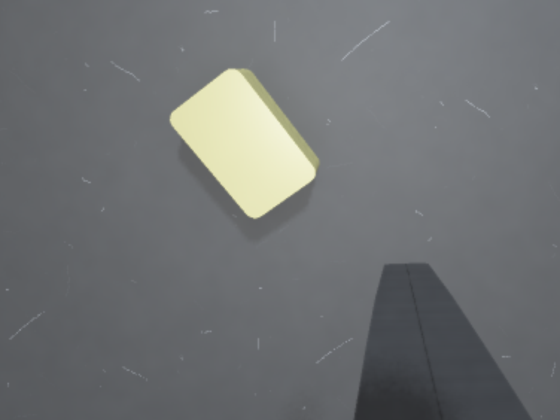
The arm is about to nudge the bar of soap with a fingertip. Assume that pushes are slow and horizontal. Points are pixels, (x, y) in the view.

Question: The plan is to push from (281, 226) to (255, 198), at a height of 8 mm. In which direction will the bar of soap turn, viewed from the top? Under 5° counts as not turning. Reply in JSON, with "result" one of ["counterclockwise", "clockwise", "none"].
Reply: {"result": "clockwise"}
